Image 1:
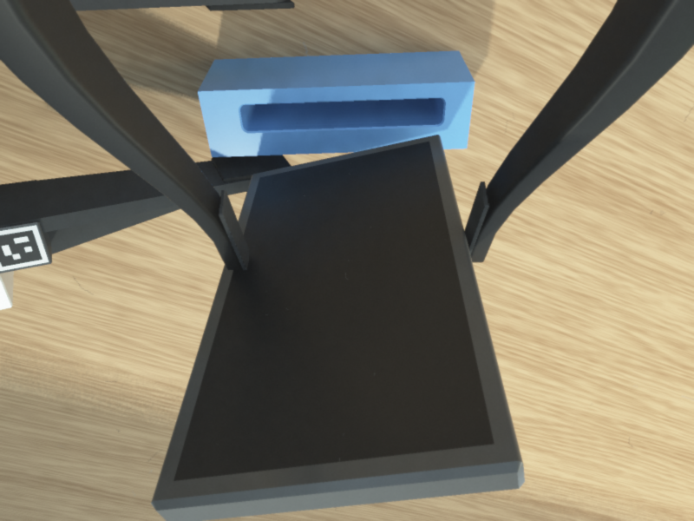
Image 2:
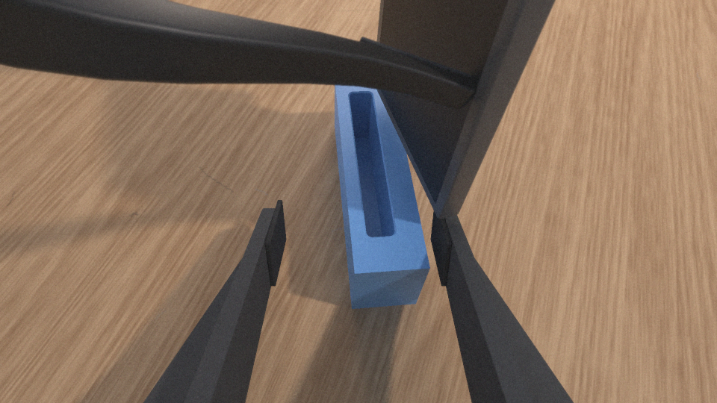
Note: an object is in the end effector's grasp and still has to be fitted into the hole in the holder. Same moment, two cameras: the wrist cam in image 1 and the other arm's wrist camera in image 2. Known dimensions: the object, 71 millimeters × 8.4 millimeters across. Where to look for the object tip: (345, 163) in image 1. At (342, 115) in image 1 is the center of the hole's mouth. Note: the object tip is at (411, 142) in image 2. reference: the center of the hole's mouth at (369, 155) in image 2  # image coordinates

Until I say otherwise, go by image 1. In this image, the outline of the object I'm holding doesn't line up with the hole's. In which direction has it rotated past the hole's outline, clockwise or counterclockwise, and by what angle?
Counterclockwise, 12°.
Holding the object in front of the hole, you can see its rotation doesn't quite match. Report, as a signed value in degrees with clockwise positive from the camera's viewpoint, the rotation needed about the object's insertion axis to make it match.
+12 degrees
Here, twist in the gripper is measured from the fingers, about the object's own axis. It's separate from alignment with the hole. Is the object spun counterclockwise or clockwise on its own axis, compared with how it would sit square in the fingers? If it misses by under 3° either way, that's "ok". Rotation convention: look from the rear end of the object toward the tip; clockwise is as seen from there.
Counterclockwise
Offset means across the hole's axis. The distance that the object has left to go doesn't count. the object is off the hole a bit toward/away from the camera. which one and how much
away, 16.0 mm
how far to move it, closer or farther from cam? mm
closer, 16.0 mm
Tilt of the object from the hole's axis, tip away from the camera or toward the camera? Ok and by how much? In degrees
0°
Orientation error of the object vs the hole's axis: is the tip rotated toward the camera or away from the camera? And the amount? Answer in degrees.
0°
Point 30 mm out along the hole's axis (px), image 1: (342, 155)
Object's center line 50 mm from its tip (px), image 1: (341, 246)
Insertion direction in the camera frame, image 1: [-0.01, -0.63, 0.77]
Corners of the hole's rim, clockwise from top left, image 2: (348, 92), (371, 91), (395, 234), (367, 236)
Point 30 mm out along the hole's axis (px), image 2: (375, 98)
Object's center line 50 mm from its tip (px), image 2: (435, 32)
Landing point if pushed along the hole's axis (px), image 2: (409, 152)
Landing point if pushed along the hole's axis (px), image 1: (345, 155)
